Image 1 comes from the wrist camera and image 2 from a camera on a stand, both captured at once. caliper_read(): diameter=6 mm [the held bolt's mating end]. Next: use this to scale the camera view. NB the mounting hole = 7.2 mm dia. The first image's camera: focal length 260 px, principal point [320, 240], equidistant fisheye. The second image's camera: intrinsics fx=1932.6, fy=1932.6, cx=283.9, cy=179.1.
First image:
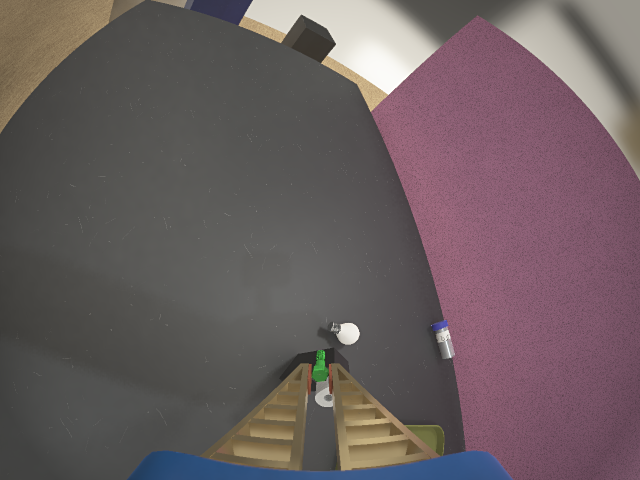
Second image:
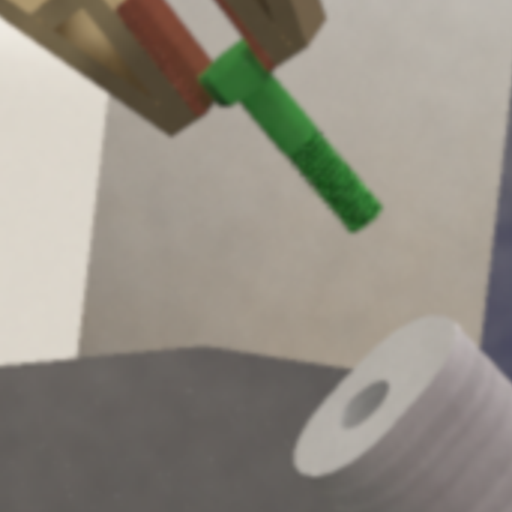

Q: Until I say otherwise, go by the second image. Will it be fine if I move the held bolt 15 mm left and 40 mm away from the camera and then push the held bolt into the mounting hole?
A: No. That move goes the wrong way. Swing the held bolt's tail end 2 deg left and 3 deg towards the camera, pivoting on its tip. Shift the held bolt 15 mm left and 40 mm towards the camera. Then slide it straight in.
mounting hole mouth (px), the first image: [328, 398]
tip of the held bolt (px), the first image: [320, 353]
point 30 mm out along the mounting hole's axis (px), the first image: [327, 425]
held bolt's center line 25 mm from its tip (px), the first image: [320, 372]
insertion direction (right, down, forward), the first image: [0.04, -0.12, 0.99]
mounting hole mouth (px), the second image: [363, 404]
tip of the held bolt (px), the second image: [366, 219]
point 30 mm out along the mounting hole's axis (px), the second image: [183, 215]
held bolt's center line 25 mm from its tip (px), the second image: [244, 75]
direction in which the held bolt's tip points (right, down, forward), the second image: [0.63, 0.74, 0.24]
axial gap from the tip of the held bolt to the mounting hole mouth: 2 mm
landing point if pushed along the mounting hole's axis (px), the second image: [374, 228]
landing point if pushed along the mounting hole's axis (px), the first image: [320, 352]

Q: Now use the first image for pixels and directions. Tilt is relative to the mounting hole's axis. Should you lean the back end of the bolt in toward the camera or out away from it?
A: away

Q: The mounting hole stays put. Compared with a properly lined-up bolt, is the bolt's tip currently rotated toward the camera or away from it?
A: The tip is rotated 4° away from the camera.

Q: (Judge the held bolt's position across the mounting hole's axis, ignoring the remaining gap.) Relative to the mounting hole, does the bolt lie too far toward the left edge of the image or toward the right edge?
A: It lies too far toward the left edge.

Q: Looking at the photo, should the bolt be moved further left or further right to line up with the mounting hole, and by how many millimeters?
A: Further right, 7 mm
